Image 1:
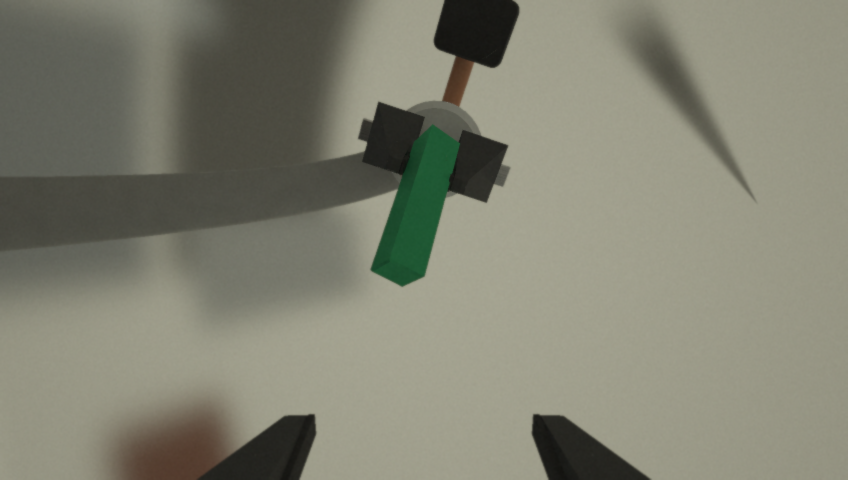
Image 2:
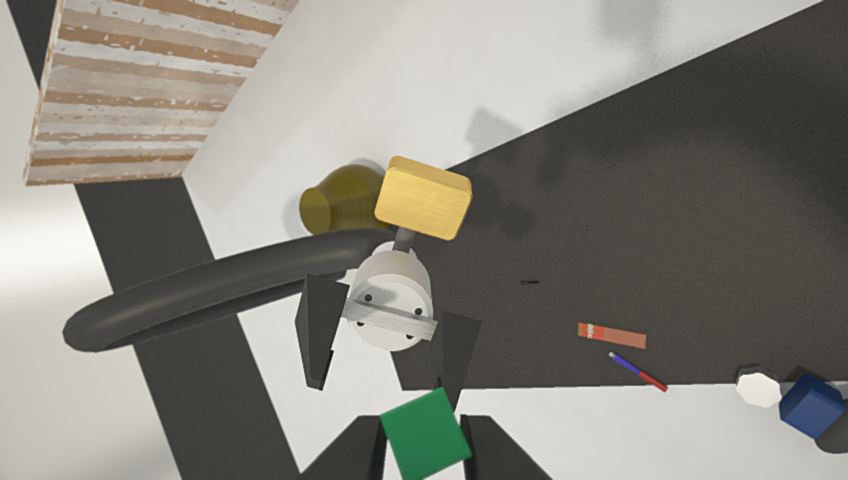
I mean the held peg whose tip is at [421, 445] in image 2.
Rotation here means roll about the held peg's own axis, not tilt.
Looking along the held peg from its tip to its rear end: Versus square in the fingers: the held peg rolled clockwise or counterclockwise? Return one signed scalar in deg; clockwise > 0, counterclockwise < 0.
23
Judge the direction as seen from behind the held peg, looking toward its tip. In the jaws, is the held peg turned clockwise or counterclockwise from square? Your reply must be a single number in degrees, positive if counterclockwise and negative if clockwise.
23
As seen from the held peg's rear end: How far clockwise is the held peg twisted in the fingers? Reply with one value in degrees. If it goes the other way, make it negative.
-23
